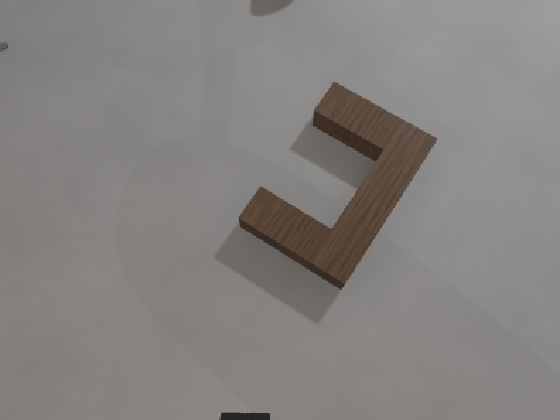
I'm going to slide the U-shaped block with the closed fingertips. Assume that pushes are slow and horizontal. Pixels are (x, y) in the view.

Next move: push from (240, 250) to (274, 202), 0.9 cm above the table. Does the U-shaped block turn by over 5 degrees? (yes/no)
yes
